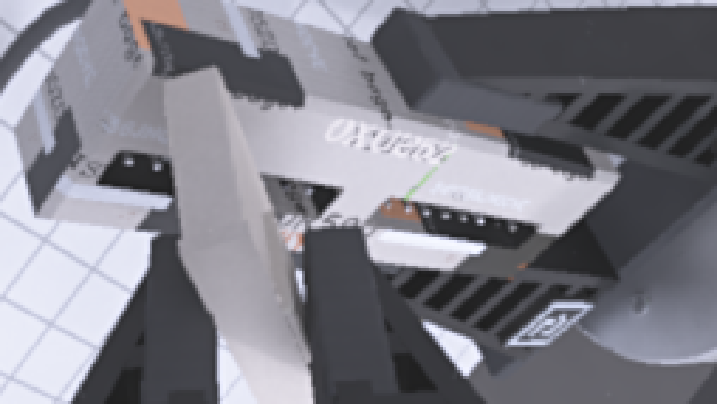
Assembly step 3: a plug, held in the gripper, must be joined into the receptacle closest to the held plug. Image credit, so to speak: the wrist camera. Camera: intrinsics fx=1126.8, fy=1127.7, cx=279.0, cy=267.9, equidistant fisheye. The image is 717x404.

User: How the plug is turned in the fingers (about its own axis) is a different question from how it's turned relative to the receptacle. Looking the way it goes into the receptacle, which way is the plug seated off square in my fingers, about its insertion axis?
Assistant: Counterclockwise
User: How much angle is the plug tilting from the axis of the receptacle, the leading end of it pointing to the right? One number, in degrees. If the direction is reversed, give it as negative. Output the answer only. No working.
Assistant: 8
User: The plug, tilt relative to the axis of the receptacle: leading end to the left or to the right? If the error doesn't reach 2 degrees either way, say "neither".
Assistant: right
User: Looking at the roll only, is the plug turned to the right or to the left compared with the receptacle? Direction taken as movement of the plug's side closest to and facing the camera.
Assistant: right
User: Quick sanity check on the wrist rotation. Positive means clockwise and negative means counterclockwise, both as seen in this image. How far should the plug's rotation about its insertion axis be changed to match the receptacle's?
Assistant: -42°
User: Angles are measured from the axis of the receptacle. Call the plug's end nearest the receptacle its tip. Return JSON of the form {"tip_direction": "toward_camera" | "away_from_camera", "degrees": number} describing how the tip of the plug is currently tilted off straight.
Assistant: {"tip_direction": "away_from_camera", "degrees": 8}
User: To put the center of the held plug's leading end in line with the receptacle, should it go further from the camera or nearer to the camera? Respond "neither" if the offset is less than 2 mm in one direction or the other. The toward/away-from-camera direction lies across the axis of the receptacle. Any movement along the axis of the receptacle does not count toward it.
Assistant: further
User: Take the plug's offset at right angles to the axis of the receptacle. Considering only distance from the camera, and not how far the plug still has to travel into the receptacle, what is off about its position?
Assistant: It is too close to the camera
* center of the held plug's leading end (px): (231, 175)
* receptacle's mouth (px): (227, 186)
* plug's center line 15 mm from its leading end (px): (248, 268)
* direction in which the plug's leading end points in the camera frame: [-0.16, -0.77, 0.62]
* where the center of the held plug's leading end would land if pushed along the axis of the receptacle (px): (224, 157)
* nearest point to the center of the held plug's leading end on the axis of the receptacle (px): (234, 205)
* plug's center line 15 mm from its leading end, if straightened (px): (269, 272)
